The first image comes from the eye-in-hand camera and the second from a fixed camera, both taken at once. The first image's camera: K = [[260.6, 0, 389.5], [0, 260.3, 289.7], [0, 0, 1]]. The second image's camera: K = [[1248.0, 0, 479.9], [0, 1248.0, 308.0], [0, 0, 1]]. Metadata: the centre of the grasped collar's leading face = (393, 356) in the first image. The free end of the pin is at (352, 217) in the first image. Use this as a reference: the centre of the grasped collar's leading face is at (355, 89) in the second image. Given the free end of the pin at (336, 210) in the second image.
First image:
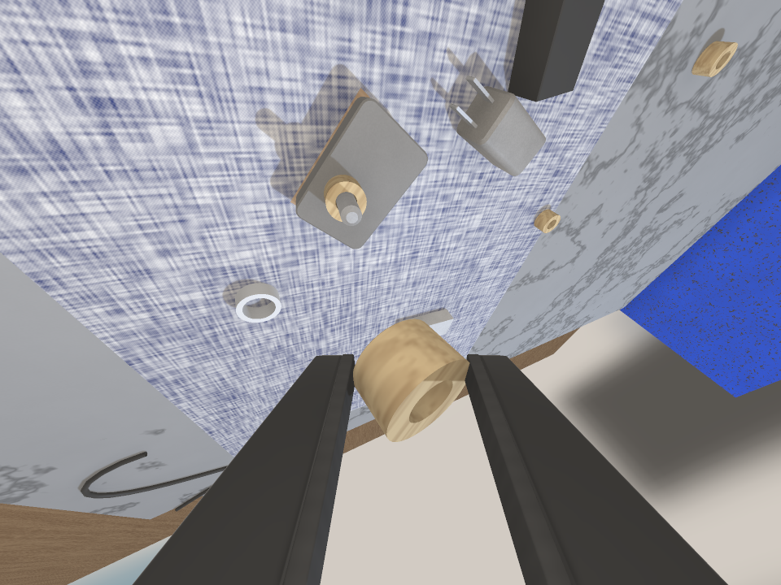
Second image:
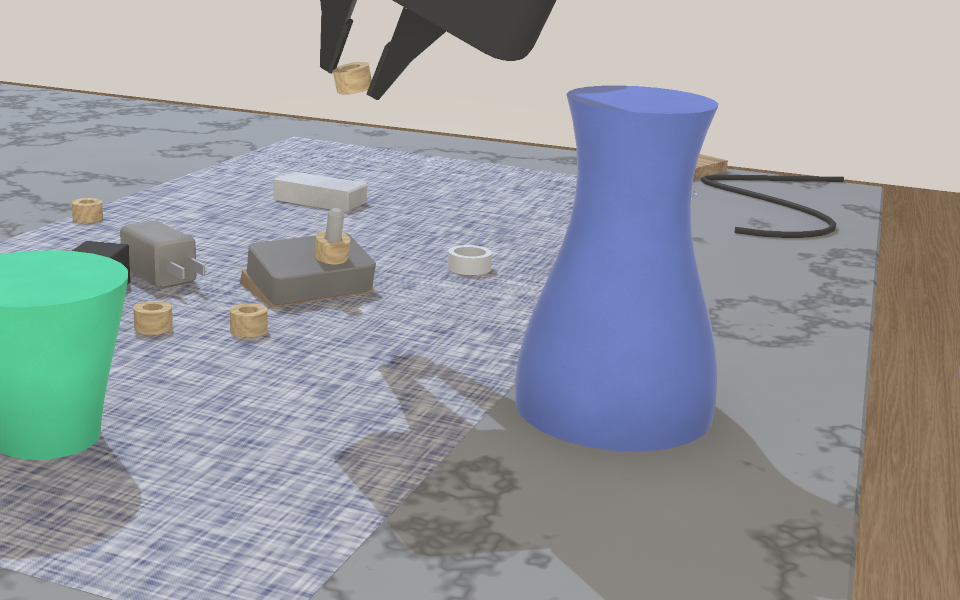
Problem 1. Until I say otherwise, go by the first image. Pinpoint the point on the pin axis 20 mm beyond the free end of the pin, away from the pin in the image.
(360, 240)

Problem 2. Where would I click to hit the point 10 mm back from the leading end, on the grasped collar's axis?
(425, 394)

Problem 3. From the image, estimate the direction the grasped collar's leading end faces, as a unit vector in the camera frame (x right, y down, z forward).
[-0.56, -0.51, 0.65]

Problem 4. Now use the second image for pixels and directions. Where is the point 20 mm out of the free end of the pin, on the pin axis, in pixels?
(340, 177)

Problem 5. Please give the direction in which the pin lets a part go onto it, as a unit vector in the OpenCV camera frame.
[-0.16, 0.85, 0.50]

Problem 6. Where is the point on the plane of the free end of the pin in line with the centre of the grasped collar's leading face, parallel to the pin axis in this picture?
(340, 211)

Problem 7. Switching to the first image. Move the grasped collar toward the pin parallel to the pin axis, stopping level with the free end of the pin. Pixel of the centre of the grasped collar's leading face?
(346, 217)

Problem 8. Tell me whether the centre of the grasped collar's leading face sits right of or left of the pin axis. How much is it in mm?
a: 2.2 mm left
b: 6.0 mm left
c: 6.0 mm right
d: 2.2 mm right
a

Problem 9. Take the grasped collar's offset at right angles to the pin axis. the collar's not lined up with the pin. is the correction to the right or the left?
to the right

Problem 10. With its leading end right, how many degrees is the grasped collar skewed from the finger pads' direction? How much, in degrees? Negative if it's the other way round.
-35.3

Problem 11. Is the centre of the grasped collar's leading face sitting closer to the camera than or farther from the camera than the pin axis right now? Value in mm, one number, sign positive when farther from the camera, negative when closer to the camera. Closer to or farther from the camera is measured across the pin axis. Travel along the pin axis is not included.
-0.7

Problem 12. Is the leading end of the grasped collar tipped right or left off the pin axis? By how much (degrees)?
Left, 18.9°

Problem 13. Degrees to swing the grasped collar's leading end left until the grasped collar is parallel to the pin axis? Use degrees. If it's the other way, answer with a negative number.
-18.9

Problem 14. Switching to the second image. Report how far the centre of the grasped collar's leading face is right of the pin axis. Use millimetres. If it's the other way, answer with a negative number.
2.1

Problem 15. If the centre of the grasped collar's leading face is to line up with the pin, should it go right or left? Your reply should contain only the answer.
Left

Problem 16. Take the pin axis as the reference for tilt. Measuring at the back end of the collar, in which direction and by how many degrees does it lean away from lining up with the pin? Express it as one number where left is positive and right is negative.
+18.3°

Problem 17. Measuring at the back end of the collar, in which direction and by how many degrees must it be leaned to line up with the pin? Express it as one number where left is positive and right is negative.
-18.3°
